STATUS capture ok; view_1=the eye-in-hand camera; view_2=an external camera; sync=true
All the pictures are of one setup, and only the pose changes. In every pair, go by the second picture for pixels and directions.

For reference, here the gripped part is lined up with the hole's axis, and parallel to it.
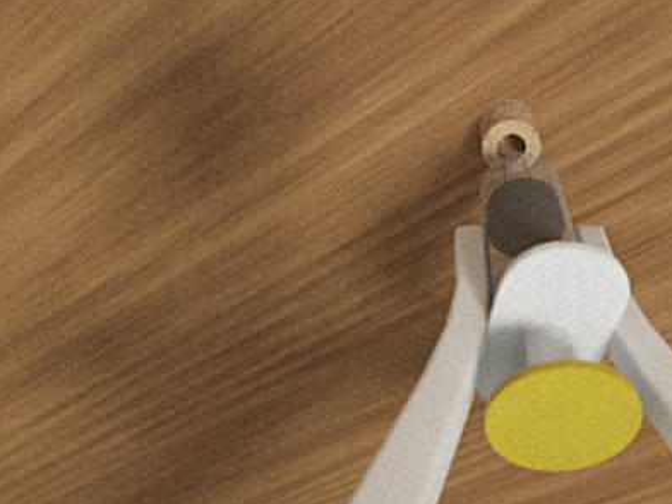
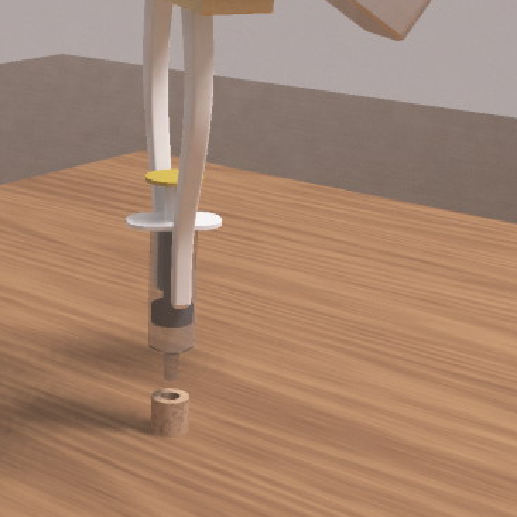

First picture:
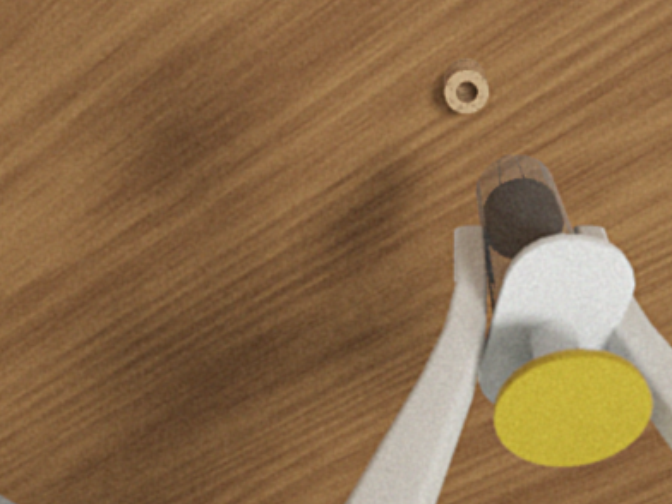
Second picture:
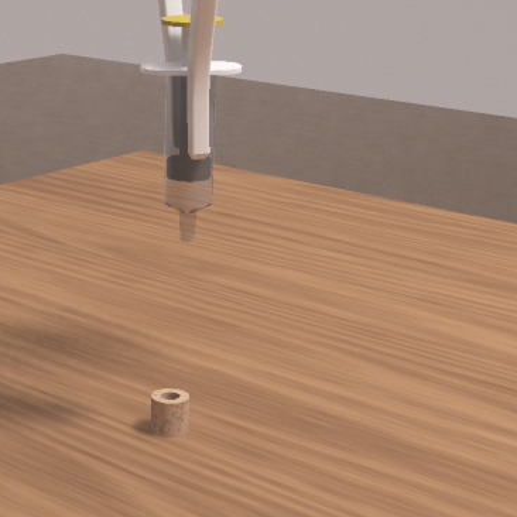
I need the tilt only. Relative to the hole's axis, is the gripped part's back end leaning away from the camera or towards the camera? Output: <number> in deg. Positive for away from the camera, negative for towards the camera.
0
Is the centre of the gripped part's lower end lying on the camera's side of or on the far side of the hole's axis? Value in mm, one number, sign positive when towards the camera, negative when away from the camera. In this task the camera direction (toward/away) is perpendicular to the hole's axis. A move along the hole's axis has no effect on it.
5
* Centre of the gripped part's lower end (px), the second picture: [187, 240]
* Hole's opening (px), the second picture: [170, 395]
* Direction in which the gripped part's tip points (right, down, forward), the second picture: [0.01, 0.94, 0.33]

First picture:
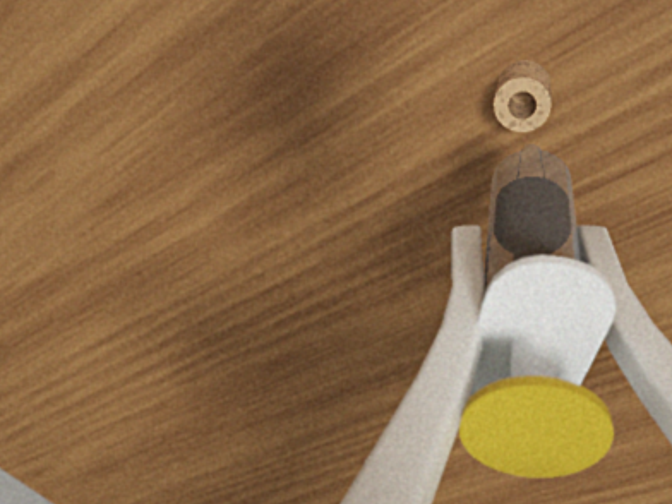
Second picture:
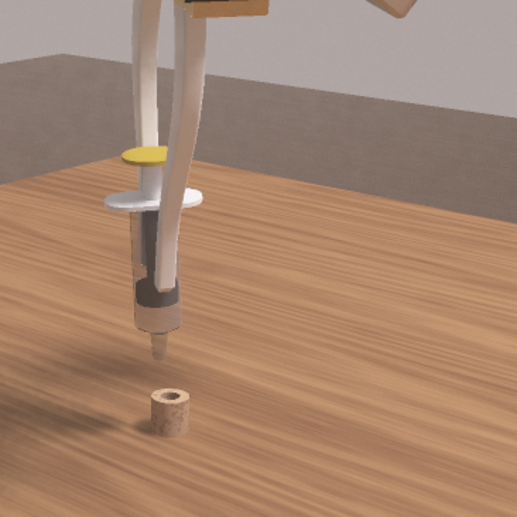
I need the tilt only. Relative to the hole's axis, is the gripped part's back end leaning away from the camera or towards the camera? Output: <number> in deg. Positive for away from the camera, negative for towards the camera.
-3
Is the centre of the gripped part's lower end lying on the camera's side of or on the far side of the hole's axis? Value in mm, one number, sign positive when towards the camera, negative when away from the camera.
4
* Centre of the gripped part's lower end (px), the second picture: [159, 358]
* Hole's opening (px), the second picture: [170, 395]
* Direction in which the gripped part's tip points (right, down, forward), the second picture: [0.06, 0.93, 0.37]

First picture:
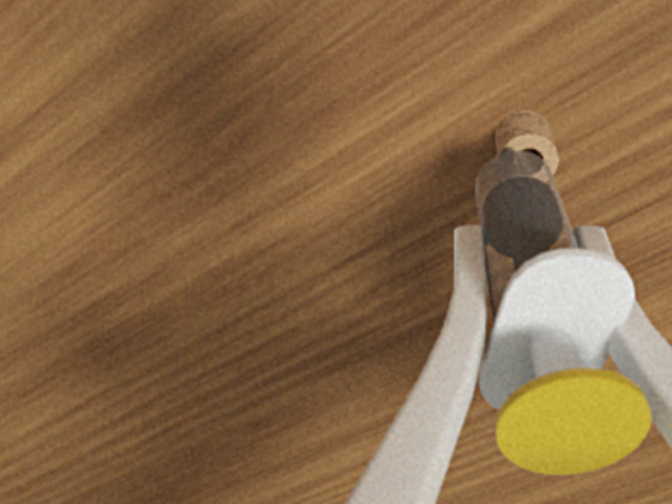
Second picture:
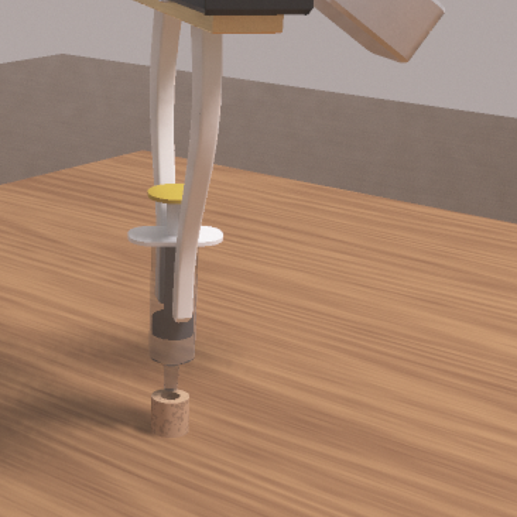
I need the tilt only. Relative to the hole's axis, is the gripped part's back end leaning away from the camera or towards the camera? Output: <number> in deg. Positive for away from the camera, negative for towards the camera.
-2
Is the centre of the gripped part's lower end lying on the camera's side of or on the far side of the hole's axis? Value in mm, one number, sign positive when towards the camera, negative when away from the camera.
-5
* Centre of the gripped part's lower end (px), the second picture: [170, 388]
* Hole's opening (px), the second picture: [170, 395]
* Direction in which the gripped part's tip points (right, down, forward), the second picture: [0.00, 0.93, 0.37]

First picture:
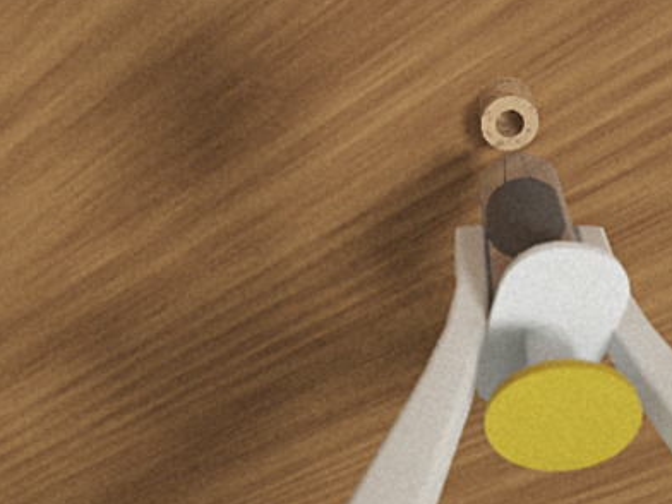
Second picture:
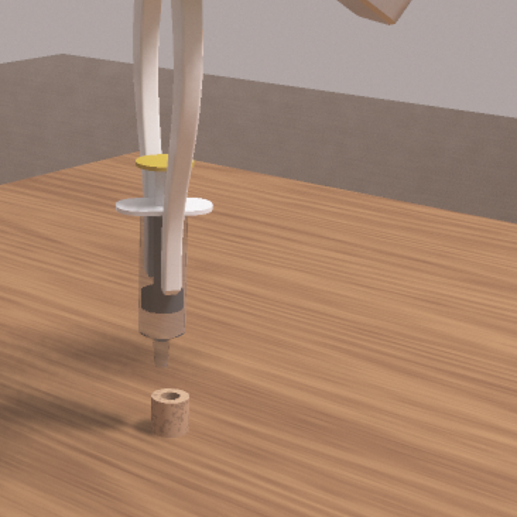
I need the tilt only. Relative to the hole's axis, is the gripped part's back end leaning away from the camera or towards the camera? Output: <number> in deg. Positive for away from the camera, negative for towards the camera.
0
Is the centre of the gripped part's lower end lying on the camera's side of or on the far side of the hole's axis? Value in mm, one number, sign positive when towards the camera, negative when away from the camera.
1
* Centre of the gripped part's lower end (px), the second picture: [161, 365]
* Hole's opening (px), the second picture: [170, 395]
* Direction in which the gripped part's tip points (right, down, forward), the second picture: [0.01, 0.94, 0.33]

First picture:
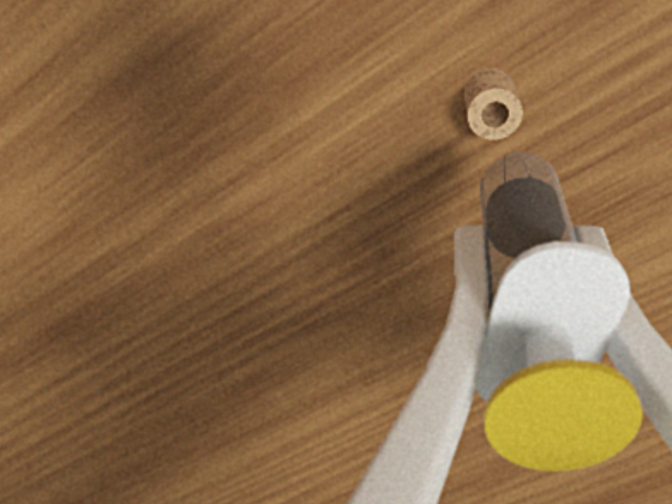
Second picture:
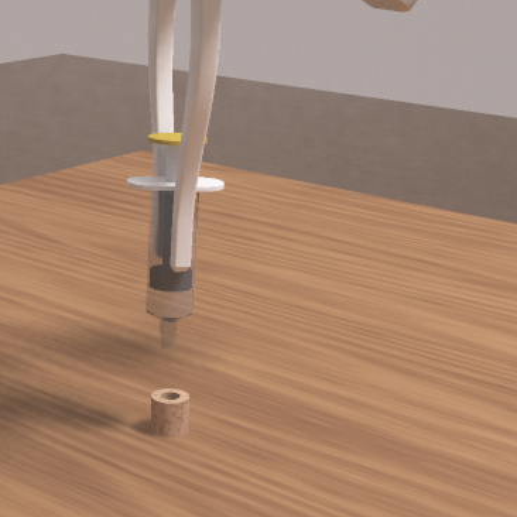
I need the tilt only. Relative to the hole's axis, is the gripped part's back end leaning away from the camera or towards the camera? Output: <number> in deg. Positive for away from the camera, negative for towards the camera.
4
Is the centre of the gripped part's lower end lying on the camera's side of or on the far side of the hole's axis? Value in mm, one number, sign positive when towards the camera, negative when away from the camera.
3
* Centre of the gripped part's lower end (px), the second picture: [167, 347]
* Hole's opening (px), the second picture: [170, 395]
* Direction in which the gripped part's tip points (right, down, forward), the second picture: [-0.03, 0.96, 0.27]
